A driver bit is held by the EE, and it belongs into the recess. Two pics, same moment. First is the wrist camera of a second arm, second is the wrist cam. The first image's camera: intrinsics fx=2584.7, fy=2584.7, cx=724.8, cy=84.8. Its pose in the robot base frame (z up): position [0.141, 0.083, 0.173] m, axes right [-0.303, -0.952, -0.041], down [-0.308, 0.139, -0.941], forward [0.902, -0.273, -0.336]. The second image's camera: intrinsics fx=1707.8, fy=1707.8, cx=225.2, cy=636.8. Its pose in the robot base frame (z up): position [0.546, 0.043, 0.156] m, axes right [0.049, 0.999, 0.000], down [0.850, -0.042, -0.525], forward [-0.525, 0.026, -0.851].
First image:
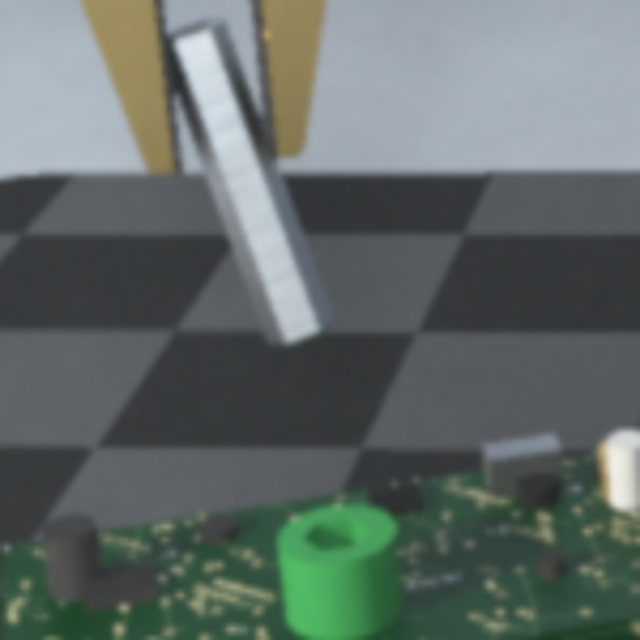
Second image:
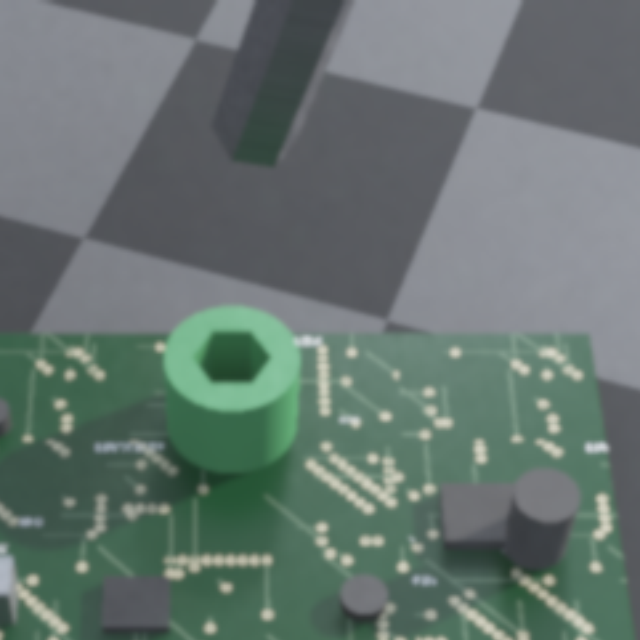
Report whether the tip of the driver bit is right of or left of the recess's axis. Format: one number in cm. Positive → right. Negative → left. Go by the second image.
0.18

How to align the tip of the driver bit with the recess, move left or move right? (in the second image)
Left

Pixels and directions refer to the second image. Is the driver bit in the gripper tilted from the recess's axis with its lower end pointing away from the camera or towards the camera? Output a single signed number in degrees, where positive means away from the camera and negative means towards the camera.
11

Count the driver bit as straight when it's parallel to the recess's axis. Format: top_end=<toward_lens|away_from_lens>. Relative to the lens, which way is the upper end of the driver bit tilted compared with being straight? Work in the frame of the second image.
top_end=toward_lens

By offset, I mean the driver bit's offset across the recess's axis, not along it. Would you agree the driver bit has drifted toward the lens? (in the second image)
No

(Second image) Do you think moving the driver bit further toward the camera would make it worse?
No

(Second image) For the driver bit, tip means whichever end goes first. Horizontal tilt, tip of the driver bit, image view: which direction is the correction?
Right

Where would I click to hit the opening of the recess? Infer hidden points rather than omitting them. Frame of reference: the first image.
[337, 533]

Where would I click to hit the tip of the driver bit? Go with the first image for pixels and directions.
[302, 334]

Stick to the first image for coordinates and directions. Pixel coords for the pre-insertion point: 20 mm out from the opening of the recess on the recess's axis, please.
[322, 387]

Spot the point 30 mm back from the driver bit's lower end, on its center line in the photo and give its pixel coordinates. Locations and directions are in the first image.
[215, 98]

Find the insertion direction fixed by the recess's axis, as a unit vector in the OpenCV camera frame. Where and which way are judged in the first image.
[0.04, 0.94, 0.34]

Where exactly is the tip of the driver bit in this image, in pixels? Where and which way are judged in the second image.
[252, 135]

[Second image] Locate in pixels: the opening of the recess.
[231, 357]

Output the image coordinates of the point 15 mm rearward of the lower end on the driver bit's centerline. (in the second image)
[294, 28]

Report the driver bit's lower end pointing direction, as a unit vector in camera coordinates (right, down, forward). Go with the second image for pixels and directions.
[-0.22, 0.34, 0.91]

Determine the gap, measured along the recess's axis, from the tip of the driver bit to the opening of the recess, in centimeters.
2.83 cm

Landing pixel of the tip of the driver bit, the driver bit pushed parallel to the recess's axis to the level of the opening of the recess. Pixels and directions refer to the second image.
[248, 341]

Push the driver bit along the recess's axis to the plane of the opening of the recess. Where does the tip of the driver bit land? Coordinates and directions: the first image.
[324, 545]

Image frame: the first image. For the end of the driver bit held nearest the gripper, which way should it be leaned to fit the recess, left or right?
right
